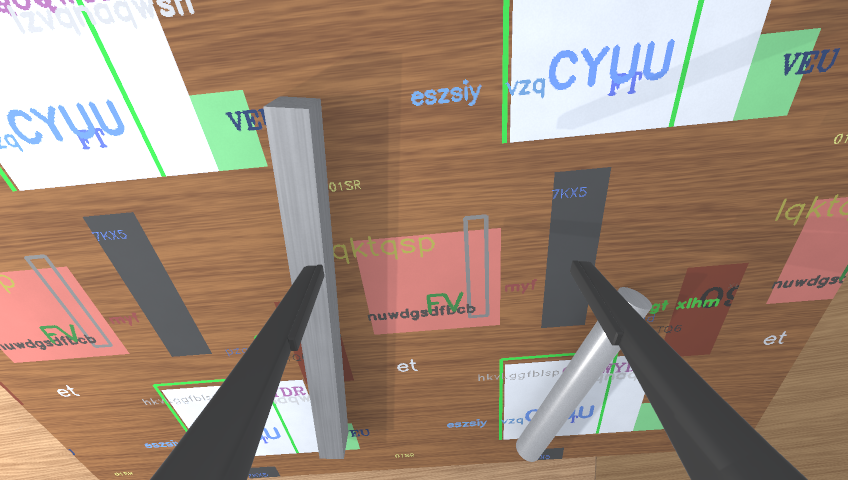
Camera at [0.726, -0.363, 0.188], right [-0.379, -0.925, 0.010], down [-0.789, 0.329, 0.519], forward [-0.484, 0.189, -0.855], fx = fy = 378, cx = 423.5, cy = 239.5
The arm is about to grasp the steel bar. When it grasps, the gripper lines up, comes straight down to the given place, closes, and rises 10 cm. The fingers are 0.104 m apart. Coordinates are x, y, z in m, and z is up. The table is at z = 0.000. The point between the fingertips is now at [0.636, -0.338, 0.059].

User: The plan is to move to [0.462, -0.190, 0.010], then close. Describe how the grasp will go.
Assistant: The fingers miss it, and close on air.
